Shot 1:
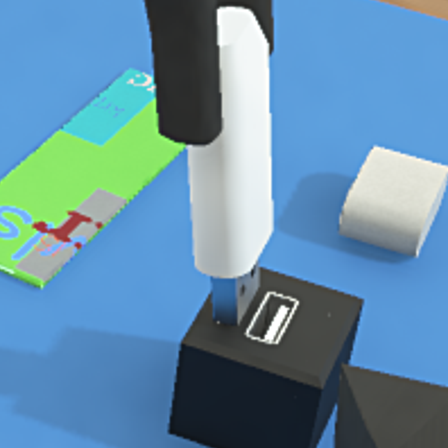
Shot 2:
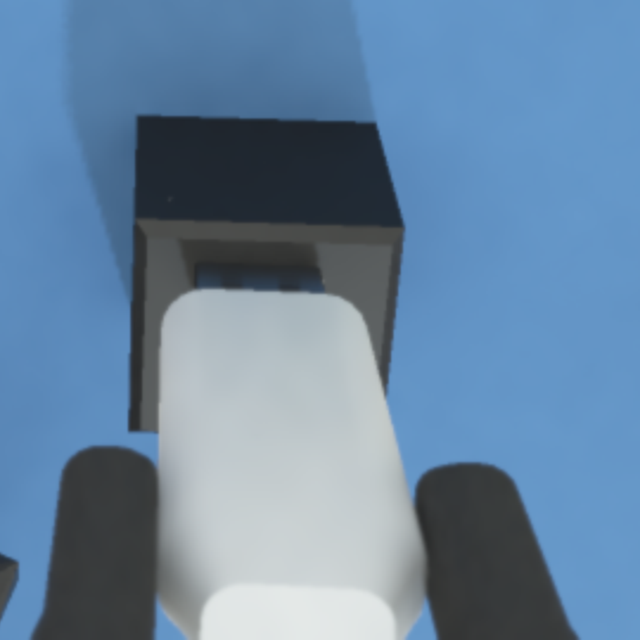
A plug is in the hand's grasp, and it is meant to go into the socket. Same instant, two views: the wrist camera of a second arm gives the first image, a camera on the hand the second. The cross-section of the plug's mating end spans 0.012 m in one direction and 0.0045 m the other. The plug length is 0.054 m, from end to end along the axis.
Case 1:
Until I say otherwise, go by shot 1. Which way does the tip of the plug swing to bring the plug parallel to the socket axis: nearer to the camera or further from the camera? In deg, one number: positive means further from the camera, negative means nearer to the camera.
1
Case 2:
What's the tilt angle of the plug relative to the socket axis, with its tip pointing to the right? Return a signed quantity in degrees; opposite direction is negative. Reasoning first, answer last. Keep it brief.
Tip at (236, 304)
50 mm back along its center line: (225, 48)
If it were straight, that would be at (278, 55)
The difference has a component of 53.4 px to the left
At about 6.53 px/mm, that's 53.4 / 6.53 = 8.2 mm
Its tail end leans asin(8.2 / 50) = 9° that way, so its tip points to the right
Answer: 9
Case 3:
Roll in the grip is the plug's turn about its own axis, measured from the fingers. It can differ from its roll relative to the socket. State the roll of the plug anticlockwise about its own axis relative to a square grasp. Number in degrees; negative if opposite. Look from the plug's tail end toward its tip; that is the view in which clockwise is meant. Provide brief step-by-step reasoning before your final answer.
Across its tip, its midline runs from (224, 302) to (248, 306)
Square in the fingers, that would run from (224, 302) to (248, 306)
So it's rolled about 0°
Answer: 0
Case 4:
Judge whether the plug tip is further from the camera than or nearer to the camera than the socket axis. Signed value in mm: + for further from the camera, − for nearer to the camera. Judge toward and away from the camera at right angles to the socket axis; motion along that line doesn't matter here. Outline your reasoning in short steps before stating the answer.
Shot 1: tip at (236, 304), socket at (272, 318)
Shot 2: tip at (256, 285), socket at (253, 338)
Let g be the gap along the axis, d the offset away from shot 1's camera, and s the offset to the right in shot 1
s ≈ -6.5 mm
In shot 1 it looks 1.2 mm out along the axis: 0.77 g + 0.64 d + 0.01 s = 1.2
In shot 2 it looks 0.8 mm across the axis (right is positive): 1.0 d + 0.07 s = 0.8
Solving: g = 0.6 mm, d = 1.3 mm
Answer: 1.3
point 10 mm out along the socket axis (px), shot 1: (280, 273)
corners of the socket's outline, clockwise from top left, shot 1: (269, 293), (296, 301), (274, 343), (247, 335)
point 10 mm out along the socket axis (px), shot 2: (259, 402)
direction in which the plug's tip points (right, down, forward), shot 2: [0.05, -0.24, 0.97]
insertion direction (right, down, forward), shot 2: [0.03, -0.40, 0.92]
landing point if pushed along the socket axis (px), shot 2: (256, 281)
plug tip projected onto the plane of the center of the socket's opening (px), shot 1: (236, 307)
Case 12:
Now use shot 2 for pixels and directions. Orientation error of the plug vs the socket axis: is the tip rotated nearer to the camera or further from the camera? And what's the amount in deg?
9° further
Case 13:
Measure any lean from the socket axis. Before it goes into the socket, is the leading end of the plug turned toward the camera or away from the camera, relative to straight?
away
